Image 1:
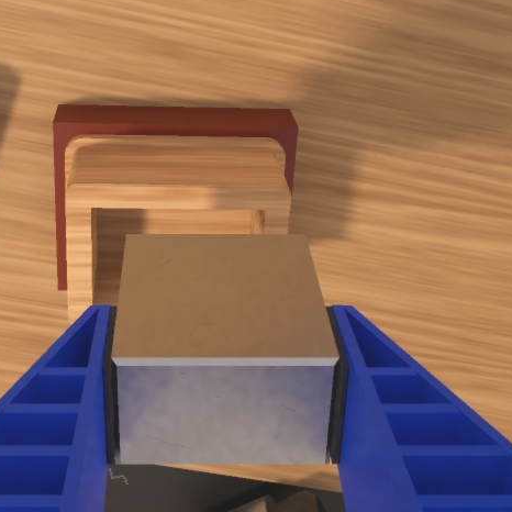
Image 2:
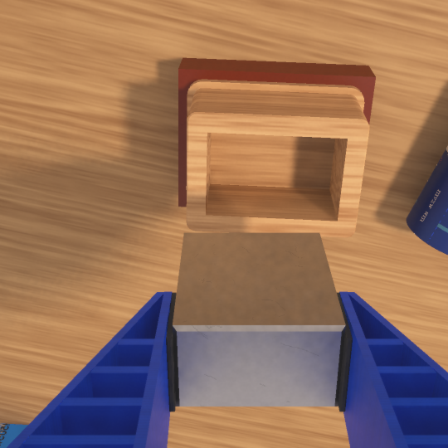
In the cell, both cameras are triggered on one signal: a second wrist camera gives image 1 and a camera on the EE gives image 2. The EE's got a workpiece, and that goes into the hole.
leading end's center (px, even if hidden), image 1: (214, 278)
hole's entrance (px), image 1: (176, 260)
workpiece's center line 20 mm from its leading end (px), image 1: (218, 340)
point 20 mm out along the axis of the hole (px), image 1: (180, 307)
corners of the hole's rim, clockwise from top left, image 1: (91, 207), (265, 210), (257, 309), (92, 307)
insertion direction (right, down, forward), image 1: [-0.04, -0.41, 0.91]
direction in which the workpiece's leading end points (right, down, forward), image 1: [0.00, -0.43, 0.90]
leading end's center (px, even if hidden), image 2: (251, 266)
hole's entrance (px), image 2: (274, 178)
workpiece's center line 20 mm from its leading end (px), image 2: (254, 313)
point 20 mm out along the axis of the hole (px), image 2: (276, 210)
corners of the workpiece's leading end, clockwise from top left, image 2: (187, 234), (315, 234), (311, 297), (189, 297)
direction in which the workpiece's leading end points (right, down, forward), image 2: [0.00, -0.43, 0.90]
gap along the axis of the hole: 28 mm
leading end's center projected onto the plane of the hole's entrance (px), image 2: (251, 214)
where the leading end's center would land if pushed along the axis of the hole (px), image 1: (205, 213)
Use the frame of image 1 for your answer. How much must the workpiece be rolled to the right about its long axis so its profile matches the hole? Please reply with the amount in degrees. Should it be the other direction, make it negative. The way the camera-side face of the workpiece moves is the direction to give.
2
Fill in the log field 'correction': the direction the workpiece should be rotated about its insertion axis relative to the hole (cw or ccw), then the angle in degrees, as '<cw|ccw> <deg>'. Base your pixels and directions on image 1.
cw 2
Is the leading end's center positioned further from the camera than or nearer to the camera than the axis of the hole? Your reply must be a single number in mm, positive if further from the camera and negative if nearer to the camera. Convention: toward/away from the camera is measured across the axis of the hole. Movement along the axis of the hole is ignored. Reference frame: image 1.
-11
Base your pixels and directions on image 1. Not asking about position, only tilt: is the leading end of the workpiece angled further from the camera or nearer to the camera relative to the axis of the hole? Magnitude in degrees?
nearer, 1°
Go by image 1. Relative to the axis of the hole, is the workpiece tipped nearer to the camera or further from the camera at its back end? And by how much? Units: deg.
further, 1°
